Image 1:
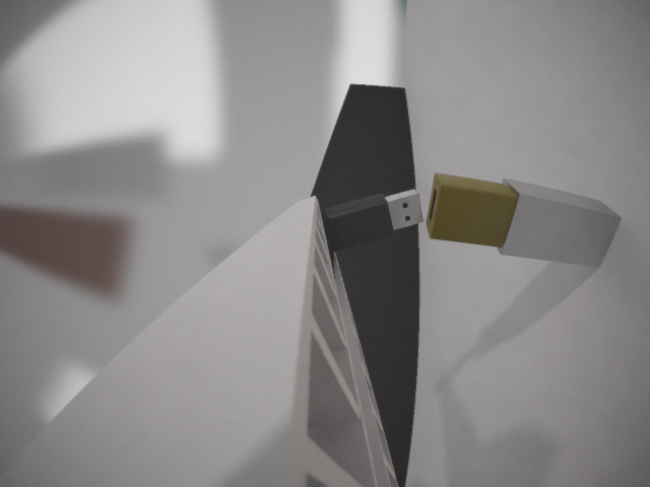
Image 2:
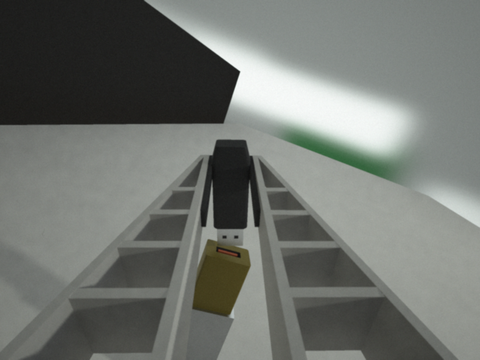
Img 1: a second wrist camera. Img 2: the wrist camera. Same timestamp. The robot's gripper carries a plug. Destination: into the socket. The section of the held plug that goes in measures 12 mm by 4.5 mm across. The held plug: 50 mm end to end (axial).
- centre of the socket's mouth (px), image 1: (432, 205)
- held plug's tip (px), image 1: (419, 205)
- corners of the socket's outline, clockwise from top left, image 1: (434, 187), (436, 192), (430, 222), (429, 217)
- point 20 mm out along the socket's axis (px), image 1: (379, 198)
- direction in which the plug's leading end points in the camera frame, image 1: [0.96, -0.27, -0.13]
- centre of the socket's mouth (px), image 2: (228, 252)
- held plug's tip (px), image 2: (230, 242)
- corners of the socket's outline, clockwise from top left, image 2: (216, 246), (240, 252), (240, 258), (216, 251)
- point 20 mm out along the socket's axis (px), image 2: (242, 215)
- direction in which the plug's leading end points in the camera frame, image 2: [-0.02, 0.87, 0.50]
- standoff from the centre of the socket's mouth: 5.0 mm
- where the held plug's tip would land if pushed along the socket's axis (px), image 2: (226, 251)
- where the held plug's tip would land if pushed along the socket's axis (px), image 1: (432, 207)

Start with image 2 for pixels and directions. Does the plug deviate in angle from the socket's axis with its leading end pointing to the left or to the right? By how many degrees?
right, 15 degrees

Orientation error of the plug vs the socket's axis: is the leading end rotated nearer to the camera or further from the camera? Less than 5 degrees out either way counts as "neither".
further

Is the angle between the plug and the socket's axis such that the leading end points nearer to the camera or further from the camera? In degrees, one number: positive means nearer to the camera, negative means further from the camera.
-16

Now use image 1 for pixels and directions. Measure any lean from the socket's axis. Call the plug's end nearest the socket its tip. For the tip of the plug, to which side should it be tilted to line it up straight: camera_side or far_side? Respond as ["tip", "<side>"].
["tip", "camera_side"]

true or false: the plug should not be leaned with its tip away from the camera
true

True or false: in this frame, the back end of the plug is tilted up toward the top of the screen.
False
